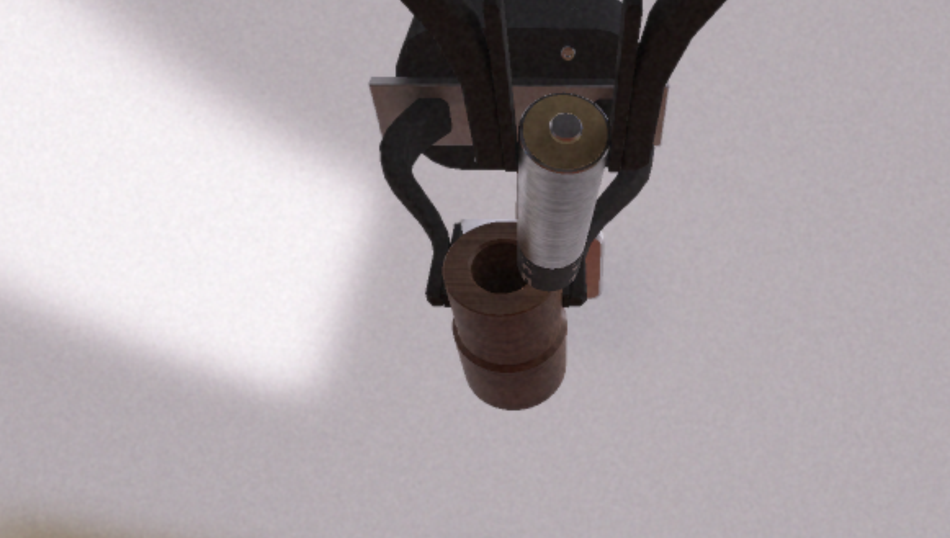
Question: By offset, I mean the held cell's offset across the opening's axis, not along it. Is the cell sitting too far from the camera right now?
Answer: No
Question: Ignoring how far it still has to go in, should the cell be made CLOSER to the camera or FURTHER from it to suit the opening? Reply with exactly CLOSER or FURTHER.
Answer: FURTHER
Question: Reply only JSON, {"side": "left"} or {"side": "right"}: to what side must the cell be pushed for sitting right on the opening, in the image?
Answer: {"side": "left"}
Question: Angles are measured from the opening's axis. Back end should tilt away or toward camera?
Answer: away
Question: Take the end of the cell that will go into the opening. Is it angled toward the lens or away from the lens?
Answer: Away from the lens
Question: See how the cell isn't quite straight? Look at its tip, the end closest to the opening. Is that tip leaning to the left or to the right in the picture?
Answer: Left
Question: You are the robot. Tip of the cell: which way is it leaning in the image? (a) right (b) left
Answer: b
